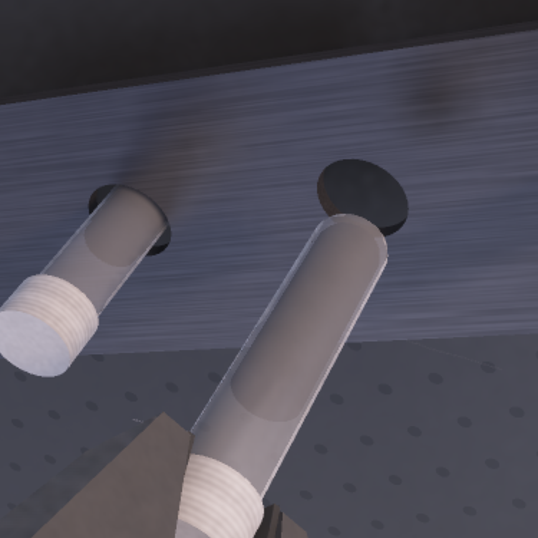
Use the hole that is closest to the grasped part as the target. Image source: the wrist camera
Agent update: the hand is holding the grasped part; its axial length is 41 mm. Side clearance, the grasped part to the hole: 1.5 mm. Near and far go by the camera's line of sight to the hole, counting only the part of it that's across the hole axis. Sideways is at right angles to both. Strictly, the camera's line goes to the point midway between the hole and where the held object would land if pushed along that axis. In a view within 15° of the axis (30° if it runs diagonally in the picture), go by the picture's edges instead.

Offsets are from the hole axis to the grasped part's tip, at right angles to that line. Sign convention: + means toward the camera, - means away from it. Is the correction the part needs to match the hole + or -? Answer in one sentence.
The correction is -.
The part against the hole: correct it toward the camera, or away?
away
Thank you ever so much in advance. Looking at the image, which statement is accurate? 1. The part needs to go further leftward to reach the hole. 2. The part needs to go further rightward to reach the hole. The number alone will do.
1
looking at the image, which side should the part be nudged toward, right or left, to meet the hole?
left
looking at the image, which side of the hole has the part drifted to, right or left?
right
